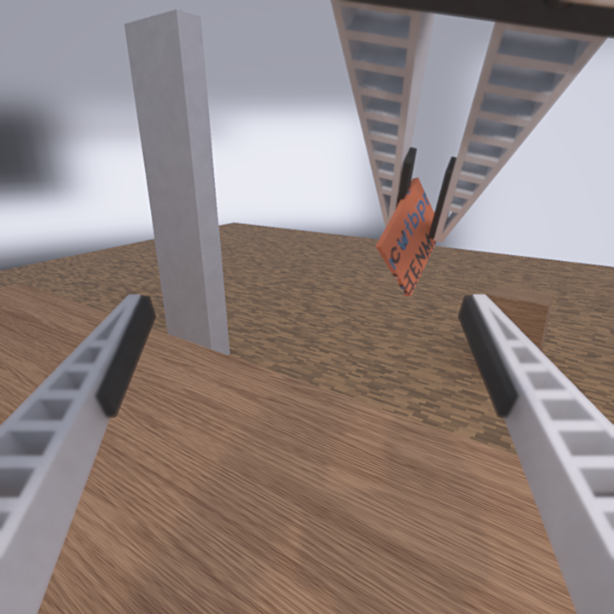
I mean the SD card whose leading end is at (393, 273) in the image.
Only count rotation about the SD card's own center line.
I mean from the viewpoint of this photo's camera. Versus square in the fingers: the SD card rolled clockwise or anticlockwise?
anticlockwise
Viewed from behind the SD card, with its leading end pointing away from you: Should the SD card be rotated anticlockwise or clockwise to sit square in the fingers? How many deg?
anticlockwise, 31°
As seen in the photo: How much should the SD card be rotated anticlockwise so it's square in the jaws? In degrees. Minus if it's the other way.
-31
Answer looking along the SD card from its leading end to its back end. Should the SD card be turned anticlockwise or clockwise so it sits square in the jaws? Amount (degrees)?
clockwise, 31°
